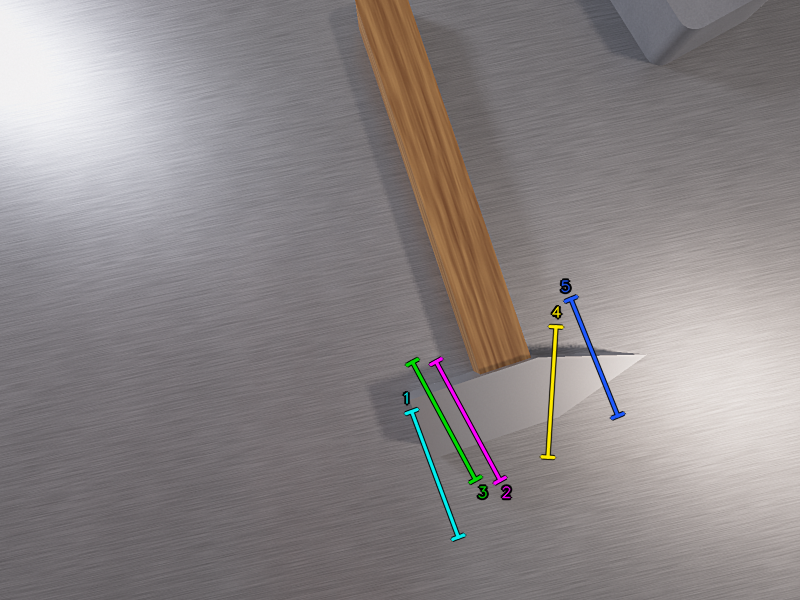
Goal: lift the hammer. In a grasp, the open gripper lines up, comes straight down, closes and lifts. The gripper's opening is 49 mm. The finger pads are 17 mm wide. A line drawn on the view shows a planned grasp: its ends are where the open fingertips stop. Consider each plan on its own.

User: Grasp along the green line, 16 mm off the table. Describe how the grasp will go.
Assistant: It's held firmly, and lifts cleanly.

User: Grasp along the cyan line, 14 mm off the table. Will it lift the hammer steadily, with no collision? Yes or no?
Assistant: No
